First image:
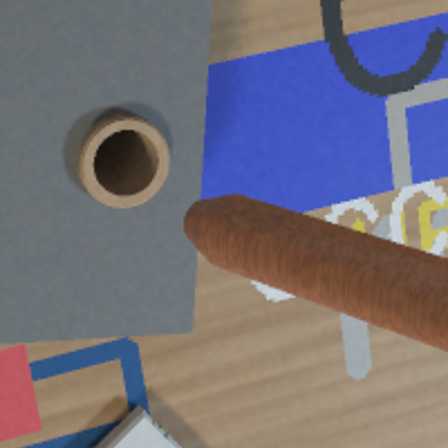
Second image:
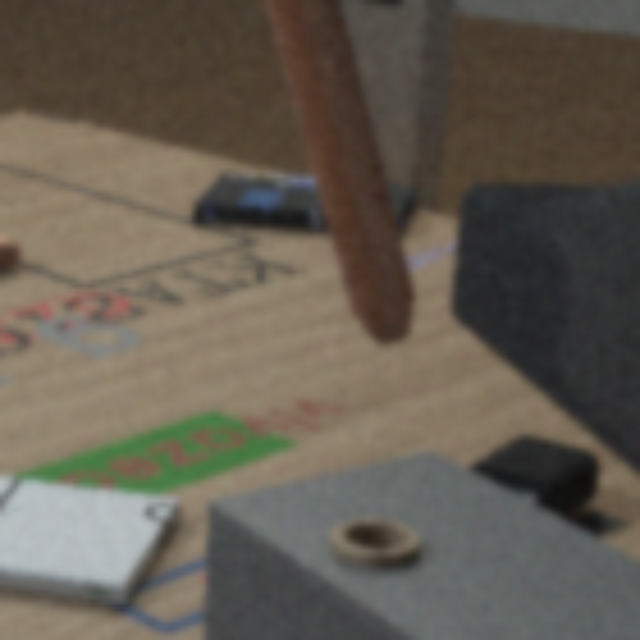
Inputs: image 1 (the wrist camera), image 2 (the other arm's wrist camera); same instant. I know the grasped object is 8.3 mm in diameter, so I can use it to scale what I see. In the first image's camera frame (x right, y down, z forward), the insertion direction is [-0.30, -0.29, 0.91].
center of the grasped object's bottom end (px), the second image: (391, 333)
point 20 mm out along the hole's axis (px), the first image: (174, 201)
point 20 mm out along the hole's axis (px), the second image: (387, 398)
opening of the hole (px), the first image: (126, 163)
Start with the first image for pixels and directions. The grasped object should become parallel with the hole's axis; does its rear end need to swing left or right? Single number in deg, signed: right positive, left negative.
-21.5
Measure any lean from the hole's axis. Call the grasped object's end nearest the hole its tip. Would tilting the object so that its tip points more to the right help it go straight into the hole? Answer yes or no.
yes
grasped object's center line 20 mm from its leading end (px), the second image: (356, 200)
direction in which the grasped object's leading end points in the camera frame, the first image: [-0.63, -0.25, 0.74]
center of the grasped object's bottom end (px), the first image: (200, 221)
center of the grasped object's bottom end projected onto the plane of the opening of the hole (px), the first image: (127, 163)
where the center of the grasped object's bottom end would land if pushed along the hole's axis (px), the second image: (375, 536)
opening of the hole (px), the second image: (376, 536)
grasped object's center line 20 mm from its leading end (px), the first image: (328, 264)
